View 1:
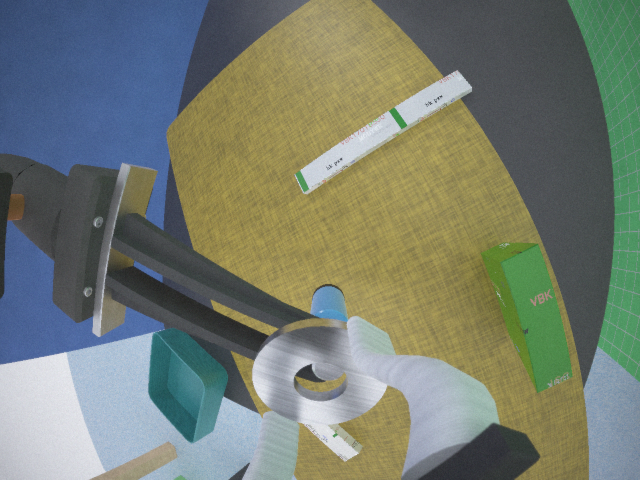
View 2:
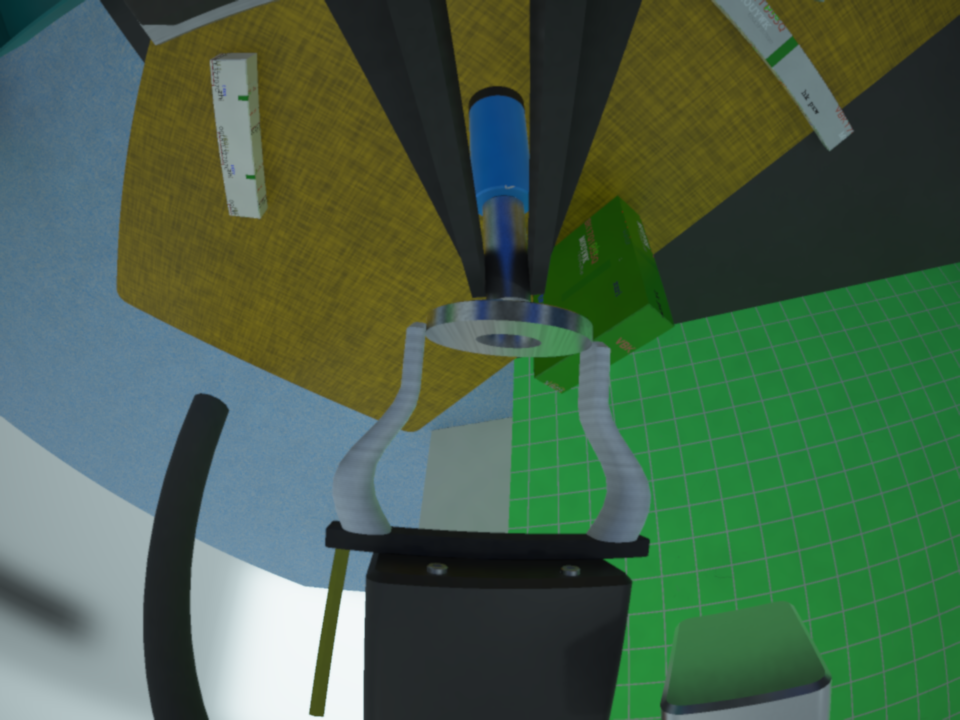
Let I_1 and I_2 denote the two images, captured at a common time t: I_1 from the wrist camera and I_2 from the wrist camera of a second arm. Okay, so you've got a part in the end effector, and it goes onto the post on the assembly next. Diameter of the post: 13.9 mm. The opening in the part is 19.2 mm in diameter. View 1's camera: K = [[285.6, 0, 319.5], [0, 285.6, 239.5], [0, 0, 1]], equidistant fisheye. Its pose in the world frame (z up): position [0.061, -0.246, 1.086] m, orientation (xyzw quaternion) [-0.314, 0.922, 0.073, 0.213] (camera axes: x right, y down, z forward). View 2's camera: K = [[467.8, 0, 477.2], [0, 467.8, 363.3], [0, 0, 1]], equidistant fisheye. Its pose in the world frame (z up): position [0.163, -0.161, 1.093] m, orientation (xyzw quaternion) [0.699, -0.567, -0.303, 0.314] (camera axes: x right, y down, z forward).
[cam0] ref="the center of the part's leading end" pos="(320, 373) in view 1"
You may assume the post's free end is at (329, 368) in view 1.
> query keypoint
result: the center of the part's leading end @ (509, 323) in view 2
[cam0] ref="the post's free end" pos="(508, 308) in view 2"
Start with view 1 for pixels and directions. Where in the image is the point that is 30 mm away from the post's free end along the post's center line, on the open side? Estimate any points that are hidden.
(330, 419)
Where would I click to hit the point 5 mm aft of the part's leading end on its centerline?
(320, 382)
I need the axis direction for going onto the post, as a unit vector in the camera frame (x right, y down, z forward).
[0.02, -0.12, 0.99]
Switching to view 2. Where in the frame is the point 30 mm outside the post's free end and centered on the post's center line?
(513, 407)
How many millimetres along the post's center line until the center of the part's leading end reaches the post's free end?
6 mm
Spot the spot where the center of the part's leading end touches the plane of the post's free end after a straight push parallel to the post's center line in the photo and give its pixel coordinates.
(508, 304)
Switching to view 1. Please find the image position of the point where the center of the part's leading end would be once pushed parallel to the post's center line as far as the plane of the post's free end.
(320, 365)
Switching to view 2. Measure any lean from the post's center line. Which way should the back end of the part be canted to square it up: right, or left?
It should be canted right.
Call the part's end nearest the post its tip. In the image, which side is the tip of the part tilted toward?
Right
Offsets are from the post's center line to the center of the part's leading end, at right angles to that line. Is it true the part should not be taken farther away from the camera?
No
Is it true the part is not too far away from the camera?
Yes
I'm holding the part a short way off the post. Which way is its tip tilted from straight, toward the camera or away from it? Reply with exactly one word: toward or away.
toward
